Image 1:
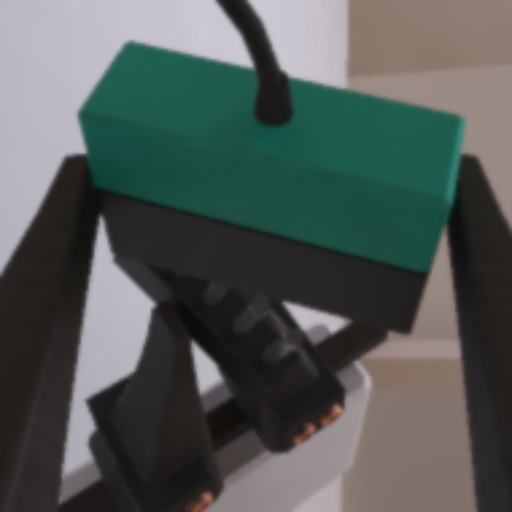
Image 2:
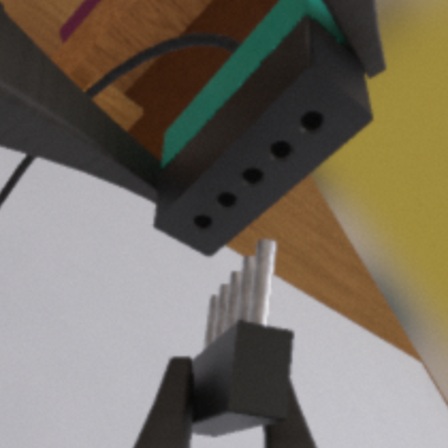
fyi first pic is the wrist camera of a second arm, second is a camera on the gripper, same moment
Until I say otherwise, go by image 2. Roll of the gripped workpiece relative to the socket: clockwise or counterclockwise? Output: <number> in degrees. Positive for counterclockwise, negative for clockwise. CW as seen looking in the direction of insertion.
22
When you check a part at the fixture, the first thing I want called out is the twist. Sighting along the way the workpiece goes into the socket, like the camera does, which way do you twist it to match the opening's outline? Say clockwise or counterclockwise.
clockwise
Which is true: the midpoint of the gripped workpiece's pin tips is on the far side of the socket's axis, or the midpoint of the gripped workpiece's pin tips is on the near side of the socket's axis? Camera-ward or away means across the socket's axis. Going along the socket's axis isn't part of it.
Far side
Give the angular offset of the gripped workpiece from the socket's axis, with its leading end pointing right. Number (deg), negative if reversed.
6
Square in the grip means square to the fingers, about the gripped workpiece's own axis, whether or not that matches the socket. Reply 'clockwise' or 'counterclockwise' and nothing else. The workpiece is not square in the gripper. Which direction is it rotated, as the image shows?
clockwise
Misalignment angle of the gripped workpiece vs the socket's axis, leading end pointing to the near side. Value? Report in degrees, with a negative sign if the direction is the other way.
19
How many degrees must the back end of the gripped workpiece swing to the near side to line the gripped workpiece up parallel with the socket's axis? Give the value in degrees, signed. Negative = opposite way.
19
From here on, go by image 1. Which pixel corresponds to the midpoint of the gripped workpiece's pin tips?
(228, 273)
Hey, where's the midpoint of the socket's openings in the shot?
(269, 251)
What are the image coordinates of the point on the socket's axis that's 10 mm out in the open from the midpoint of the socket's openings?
(268, 284)
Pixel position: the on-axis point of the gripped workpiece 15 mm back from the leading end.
(210, 297)
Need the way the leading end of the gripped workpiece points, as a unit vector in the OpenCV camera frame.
[0.31, -0.49, -0.82]
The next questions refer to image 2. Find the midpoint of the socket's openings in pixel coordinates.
(252, 177)
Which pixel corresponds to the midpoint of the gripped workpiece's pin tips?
(238, 273)
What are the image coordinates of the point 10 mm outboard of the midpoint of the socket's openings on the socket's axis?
(252, 214)
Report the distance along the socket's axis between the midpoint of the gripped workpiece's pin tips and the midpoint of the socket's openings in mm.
16.5 mm
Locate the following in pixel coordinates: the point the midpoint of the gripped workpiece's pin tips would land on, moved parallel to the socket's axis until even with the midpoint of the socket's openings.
(239, 211)
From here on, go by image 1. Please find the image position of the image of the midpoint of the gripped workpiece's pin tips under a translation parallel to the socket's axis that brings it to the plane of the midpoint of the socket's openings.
(226, 218)
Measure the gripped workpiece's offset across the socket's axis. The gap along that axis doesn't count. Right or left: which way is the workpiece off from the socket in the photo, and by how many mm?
Left, 6.8 mm
